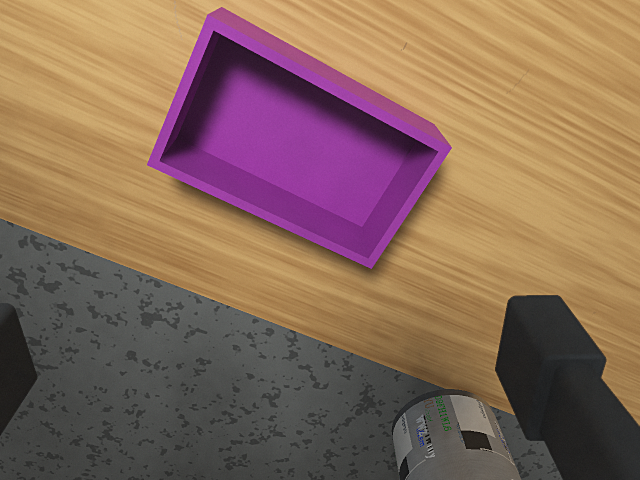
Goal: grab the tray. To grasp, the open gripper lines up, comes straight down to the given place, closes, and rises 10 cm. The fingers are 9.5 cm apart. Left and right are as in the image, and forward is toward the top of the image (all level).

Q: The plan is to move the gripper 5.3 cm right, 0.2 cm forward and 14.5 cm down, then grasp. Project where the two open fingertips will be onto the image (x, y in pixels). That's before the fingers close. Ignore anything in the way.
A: [301, 130] and [515, 128]

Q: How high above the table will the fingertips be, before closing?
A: 1.4 cm

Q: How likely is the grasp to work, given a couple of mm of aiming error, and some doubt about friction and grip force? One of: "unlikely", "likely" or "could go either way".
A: likely
